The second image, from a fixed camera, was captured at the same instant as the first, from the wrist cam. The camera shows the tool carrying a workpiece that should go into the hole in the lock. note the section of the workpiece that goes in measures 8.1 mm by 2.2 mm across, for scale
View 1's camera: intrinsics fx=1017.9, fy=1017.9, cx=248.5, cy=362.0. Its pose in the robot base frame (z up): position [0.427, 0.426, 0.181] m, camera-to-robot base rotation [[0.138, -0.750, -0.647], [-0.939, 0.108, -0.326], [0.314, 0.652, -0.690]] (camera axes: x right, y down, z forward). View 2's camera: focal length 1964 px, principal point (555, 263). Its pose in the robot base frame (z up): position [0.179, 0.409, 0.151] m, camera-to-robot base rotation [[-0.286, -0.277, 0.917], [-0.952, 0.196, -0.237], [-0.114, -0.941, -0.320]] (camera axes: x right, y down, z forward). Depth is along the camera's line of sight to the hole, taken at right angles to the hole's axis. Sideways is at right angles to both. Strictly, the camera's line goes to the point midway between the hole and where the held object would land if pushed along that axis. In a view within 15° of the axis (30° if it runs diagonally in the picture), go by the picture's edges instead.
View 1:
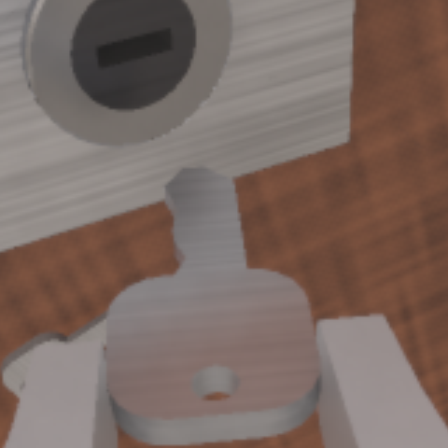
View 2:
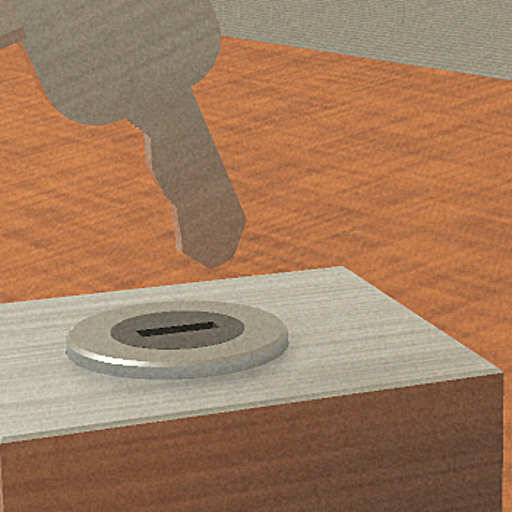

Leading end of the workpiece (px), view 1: (193, 176)
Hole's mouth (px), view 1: (134, 48)
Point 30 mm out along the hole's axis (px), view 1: (266, 190)
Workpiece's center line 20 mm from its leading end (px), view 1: (206, 299)
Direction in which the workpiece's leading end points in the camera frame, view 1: [-0.10, -0.70, 0.71]
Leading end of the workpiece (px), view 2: (218, 261)
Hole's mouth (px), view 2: (177, 329)
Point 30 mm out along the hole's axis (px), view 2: (168, 50)
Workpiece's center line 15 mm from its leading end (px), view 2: (161, 129)
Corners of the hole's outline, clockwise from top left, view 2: (135, 331), (212, 322), (219, 328), (142, 337)
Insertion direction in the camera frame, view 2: [-0.02, 0.97, 0.26]
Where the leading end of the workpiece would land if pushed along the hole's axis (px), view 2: (221, 355)
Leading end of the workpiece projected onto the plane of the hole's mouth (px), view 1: (157, 133)

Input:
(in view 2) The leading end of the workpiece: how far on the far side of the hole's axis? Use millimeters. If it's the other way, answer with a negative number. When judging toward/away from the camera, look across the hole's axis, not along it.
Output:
-9.8

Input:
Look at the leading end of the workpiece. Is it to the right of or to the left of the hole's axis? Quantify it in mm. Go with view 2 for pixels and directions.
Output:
Right, 4.4 mm

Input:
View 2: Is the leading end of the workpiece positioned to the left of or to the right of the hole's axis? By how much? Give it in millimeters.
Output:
Right, 4.4 mm

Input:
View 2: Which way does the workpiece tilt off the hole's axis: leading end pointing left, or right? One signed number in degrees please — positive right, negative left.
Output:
20

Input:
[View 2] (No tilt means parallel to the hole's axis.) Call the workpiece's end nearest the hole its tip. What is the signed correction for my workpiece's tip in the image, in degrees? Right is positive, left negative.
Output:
-20°

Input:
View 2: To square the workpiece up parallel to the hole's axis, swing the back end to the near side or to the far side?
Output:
Far side

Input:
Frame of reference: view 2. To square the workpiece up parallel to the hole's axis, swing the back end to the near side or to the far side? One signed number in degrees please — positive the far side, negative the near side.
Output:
7
